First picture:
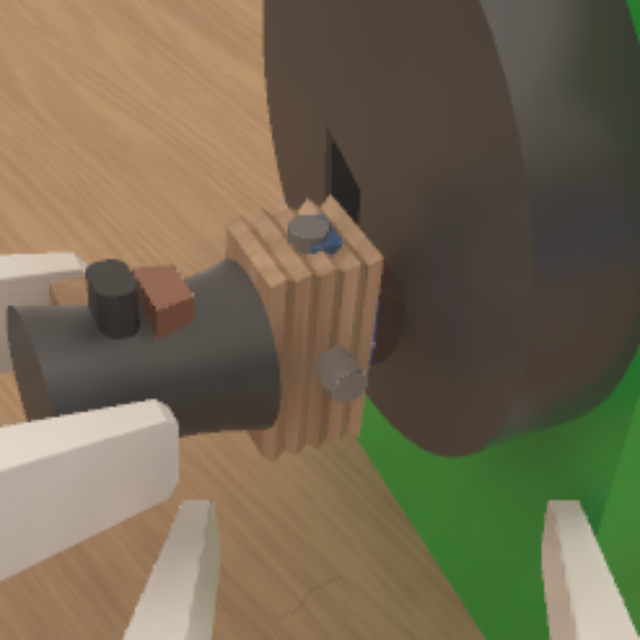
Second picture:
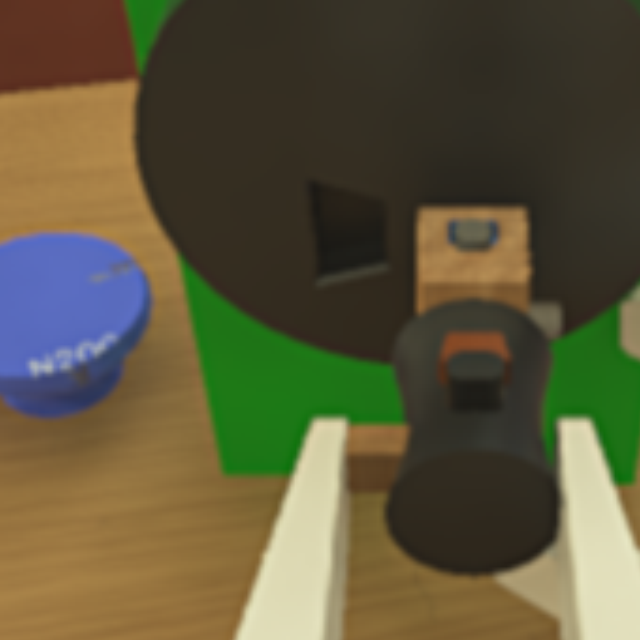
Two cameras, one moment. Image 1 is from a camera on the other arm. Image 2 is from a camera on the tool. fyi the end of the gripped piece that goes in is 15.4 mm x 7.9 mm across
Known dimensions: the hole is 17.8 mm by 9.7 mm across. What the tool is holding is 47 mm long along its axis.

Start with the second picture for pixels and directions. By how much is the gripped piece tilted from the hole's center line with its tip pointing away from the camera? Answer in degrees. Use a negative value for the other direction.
3.9
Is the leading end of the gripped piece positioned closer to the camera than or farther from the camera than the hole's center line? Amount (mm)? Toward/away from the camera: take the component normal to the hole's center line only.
3 mm farther
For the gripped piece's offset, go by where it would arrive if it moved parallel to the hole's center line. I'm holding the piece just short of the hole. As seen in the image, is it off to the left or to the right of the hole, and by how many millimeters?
To the right, 17 mm
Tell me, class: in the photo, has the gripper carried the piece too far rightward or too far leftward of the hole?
It has carried it too far rightward.
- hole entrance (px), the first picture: (341, 207)
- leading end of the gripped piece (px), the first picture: (390, 310)
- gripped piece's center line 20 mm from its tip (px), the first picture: (249, 344)
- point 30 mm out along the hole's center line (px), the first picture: (129, 258)
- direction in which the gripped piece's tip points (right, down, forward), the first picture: [0.88, -0.27, 0.40]
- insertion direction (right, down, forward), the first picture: [0.90, -0.29, 0.33]
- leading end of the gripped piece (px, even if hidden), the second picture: (470, 266)
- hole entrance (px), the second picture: (348, 235)
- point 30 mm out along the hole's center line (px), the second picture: (327, 391)
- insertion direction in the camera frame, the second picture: [0.03, -0.72, 0.69]
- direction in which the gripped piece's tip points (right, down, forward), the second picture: [0.00, -0.68, 0.74]
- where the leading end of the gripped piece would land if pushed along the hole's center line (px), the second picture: (470, 263)
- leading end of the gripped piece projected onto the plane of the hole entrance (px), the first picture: (395, 308)
